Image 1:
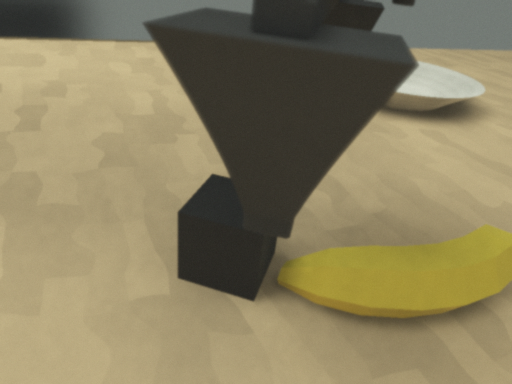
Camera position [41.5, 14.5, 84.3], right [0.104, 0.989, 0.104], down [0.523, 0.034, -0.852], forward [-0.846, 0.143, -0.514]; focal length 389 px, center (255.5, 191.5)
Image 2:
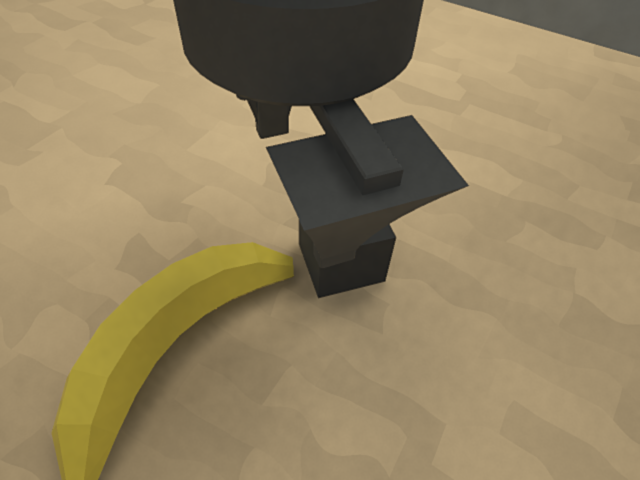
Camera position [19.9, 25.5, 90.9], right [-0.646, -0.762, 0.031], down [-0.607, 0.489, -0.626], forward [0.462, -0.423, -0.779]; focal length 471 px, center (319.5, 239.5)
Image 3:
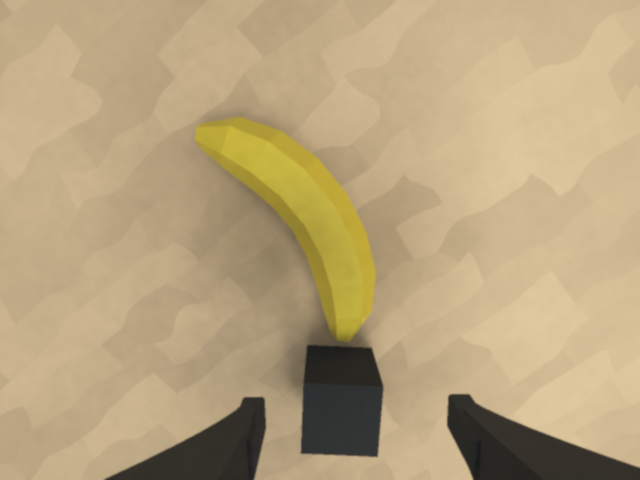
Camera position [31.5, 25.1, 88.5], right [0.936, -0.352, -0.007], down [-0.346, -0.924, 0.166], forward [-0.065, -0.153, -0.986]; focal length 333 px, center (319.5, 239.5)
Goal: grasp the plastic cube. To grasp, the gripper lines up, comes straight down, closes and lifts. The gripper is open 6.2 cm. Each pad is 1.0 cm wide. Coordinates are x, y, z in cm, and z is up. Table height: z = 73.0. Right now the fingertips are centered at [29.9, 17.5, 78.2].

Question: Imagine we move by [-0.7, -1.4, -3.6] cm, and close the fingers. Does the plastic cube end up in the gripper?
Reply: Yes.

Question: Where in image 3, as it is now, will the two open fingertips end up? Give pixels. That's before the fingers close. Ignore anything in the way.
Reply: [275, 391] and [412, 389]

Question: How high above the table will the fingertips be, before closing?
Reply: 1.6 cm
